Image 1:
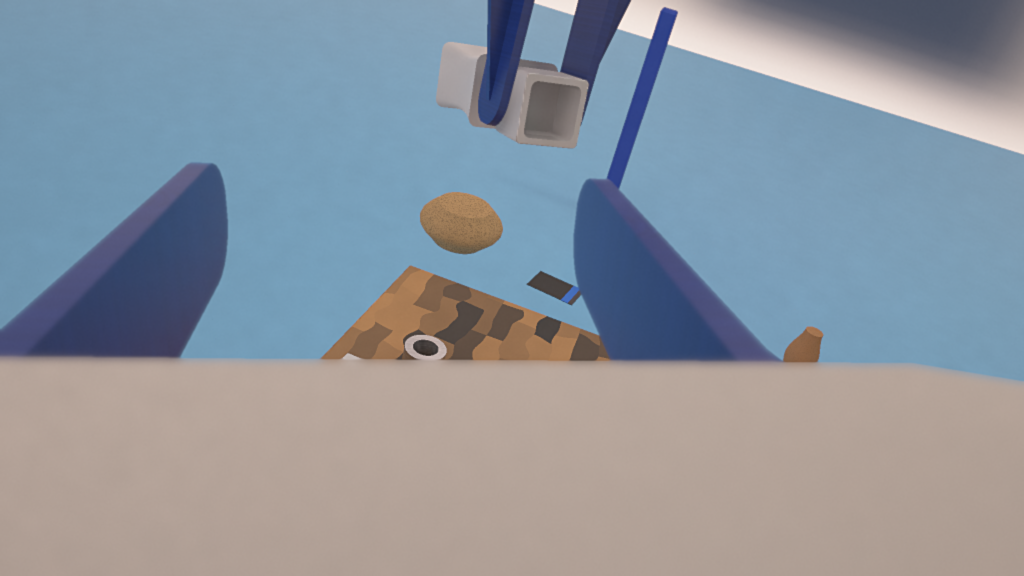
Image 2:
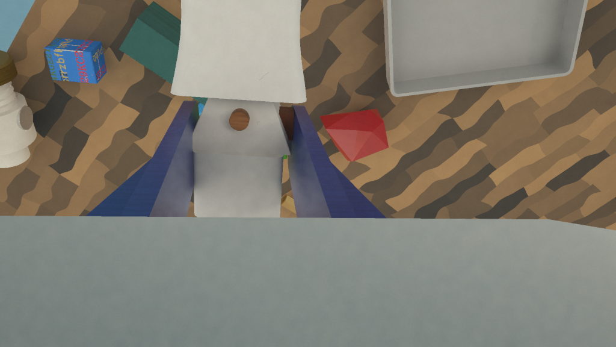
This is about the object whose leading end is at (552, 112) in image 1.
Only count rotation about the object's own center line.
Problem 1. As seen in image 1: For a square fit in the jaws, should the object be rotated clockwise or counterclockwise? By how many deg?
clockwise, 5.0°
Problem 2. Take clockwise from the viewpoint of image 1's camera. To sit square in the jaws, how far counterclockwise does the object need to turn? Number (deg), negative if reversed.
-5.0
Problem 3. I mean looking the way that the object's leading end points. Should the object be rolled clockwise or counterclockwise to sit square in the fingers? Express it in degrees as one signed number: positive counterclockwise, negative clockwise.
+5.0
